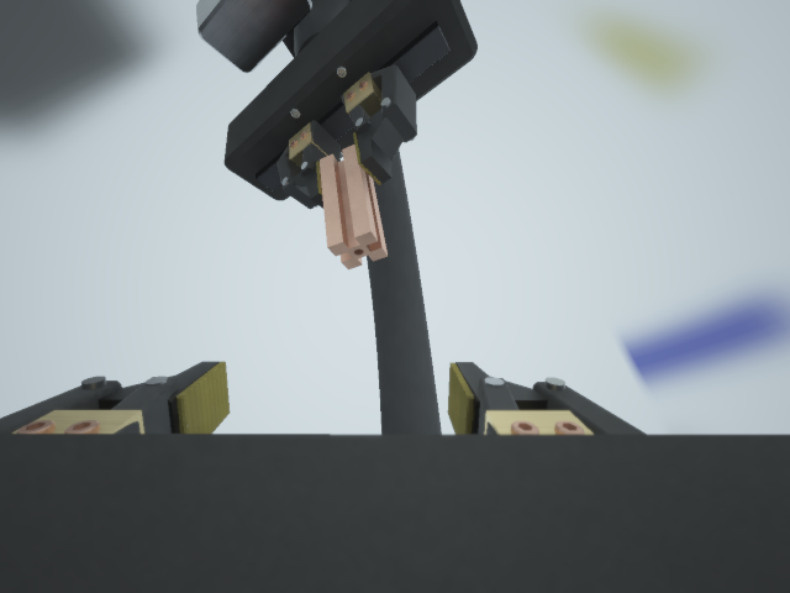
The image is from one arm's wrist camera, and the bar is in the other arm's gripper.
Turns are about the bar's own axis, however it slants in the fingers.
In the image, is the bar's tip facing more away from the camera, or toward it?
Toward
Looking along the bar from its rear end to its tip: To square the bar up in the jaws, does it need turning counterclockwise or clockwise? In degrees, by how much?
Clockwise, 15 degrees
